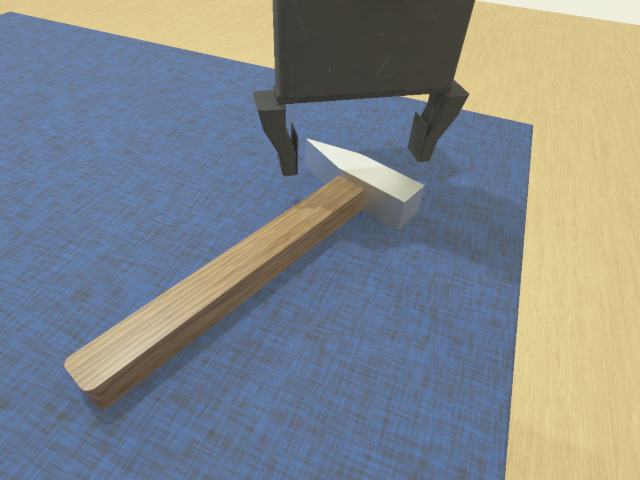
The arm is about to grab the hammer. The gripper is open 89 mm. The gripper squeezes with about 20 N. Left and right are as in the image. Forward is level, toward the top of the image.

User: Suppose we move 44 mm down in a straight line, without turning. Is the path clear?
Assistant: No
